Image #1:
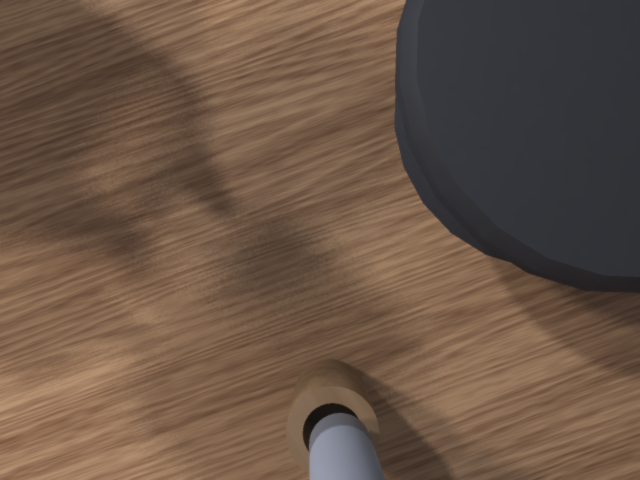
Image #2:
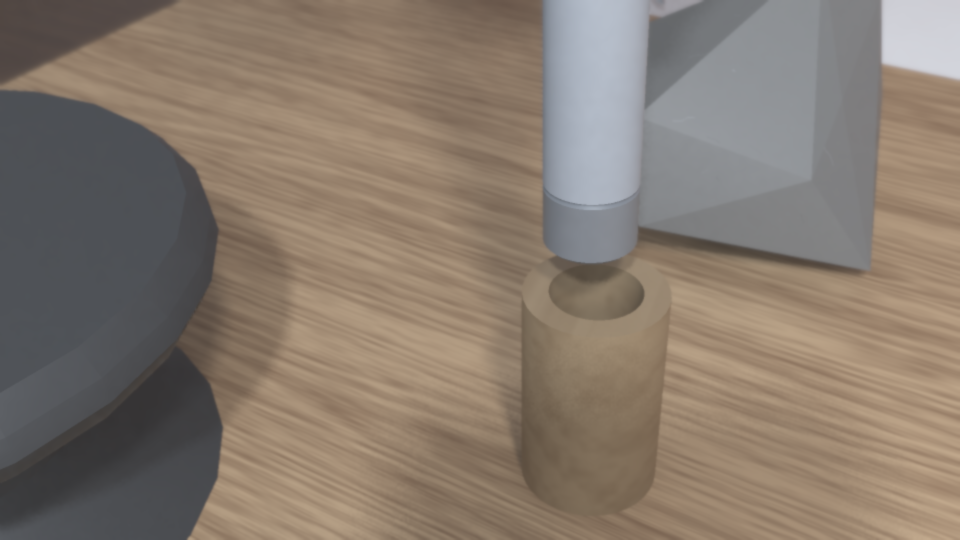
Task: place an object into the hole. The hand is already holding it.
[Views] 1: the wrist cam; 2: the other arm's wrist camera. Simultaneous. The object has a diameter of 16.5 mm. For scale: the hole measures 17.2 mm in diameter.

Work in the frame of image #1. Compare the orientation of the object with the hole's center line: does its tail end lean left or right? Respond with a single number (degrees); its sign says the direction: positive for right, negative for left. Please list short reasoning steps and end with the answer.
Leading end at (339, 442)
20 mm back along its center line: (345, 471)
If it were straight, that would be at (342, 471)
The difference has a component of 2.4 px right
At about 4.29 px/mm, that's 2.4 / 4.29 = 0.6 mm
Its tail end leans asin(0.6 / 20) = 2° that way, so its leading end points left
Answer: 2
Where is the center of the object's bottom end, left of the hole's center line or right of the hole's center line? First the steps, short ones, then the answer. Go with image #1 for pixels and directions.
Leading end at (339, 442), hole at (332, 433)
Gap along the axis ≈ 9.9 mm
Pushed straight in, it lands at (338, 431)
Its miss has a component of 6.3 px right
Scale that way ≈ 3.49 px/mm
Offset = 6.3 / 3.49 = 1.8 mm
Answer: right
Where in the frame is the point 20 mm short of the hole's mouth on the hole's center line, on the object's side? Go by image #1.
(334, 458)
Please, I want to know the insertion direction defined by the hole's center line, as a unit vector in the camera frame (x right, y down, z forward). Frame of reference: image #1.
[0.00, 0.04, 1.00]
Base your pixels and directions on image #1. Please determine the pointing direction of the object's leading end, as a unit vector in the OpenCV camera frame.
[-0.03, 0.03, 1.00]
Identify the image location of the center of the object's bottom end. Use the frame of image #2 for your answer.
(589, 242)
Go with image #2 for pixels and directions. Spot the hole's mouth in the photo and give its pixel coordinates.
(596, 291)
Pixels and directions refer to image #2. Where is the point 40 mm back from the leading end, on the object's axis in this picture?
(595, 25)
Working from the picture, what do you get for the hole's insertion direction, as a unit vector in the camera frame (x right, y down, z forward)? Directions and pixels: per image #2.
[0.02, 0.82, 0.57]
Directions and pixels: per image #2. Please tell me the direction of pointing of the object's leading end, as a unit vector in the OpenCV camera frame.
[0.03, 0.83, 0.55]
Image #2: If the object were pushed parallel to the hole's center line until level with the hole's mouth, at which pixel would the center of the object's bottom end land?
(587, 287)
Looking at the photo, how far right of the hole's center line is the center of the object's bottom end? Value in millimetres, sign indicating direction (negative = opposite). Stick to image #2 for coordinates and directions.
-1.6
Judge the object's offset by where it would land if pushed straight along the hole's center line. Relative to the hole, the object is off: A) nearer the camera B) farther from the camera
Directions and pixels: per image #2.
B
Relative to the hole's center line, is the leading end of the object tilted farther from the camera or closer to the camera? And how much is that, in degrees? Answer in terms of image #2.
closer, 1°
